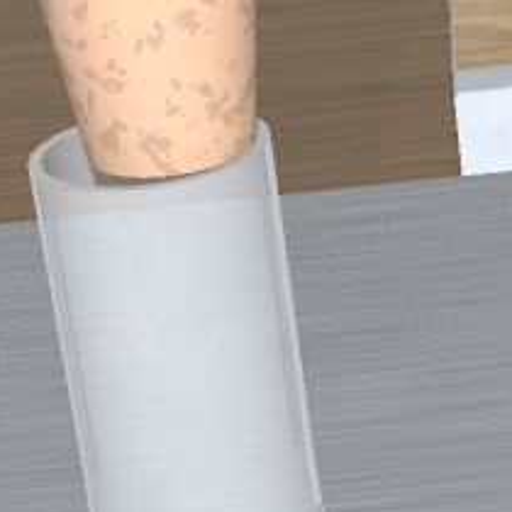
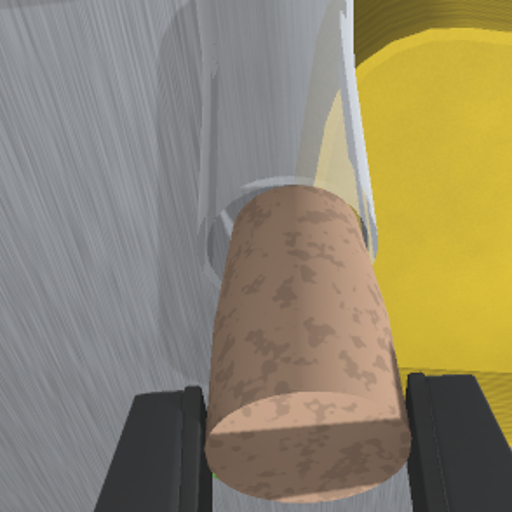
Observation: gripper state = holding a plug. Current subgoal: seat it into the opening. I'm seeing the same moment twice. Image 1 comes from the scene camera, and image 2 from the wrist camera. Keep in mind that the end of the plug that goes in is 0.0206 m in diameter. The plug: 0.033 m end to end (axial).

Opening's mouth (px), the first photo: (148, 147)
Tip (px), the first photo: (172, 147)
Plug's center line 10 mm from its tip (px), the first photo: (157, 47)
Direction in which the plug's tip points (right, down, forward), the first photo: [0.11, 0.88, 0.47]
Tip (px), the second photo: (295, 236)
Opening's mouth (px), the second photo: (287, 249)
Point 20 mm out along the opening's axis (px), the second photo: (294, 370)
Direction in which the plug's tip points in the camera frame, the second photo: [-0.05, -0.82, 0.57]
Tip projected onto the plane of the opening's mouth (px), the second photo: (295, 235)
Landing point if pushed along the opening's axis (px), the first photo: (173, 148)
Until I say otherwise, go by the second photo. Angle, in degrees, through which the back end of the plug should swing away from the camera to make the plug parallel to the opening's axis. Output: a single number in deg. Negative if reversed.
0.0
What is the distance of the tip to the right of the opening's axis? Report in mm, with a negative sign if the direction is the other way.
+1
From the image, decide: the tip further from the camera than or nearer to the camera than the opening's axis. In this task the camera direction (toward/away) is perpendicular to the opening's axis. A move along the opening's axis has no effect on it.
Nearer
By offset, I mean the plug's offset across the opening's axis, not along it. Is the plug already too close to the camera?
Yes
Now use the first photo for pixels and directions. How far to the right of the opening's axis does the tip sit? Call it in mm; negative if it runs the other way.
+2
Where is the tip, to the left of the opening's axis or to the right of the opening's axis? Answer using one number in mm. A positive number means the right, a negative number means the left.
+2
